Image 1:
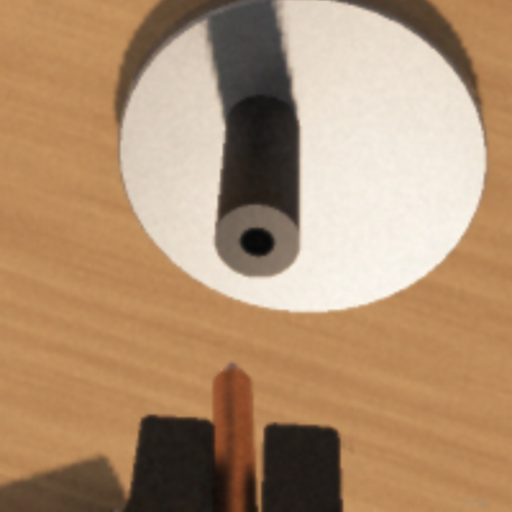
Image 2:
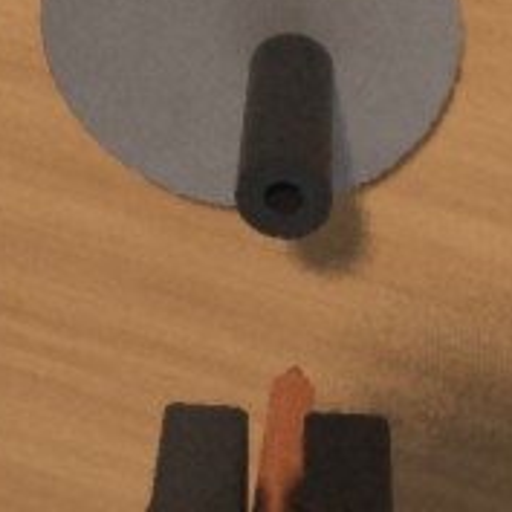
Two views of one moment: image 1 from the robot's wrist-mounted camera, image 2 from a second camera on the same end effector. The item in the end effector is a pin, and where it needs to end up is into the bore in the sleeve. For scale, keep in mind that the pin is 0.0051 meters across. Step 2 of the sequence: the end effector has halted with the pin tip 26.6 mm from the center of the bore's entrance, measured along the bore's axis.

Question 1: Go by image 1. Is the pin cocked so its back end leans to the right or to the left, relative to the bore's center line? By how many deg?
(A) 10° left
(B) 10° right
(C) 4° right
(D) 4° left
C
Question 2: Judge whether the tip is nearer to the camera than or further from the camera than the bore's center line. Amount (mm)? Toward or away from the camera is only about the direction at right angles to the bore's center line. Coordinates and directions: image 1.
2.0 mm nearer
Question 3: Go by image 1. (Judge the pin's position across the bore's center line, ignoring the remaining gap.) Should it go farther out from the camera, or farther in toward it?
Farther out from the camera, 2.0 mm.
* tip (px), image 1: x=231, y=366
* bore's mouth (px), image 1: x=257, y=242
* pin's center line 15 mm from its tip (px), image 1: x=234, y=465
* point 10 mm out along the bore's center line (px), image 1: x=255, y=289
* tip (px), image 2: x=295, y=369
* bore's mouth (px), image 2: x=283, y=198
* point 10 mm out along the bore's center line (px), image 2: x=280, y=251
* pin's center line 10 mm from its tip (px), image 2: x=286, y=442
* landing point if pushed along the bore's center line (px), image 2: x=302, y=212
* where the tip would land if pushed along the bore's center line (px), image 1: x=241, y=229
